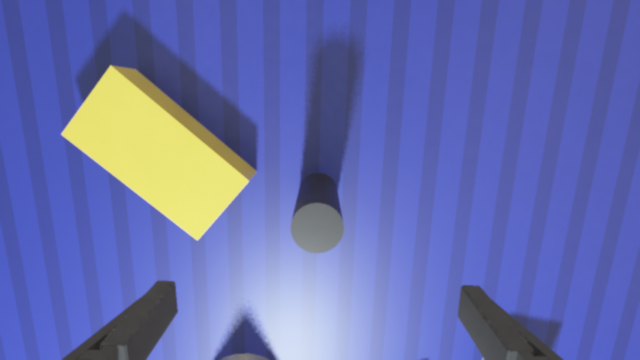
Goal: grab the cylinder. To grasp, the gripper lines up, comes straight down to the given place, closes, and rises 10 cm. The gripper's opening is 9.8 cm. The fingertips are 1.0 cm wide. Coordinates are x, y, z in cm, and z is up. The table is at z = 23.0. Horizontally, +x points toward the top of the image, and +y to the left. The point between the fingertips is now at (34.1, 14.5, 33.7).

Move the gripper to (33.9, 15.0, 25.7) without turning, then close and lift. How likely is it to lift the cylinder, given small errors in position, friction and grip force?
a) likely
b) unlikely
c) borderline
c
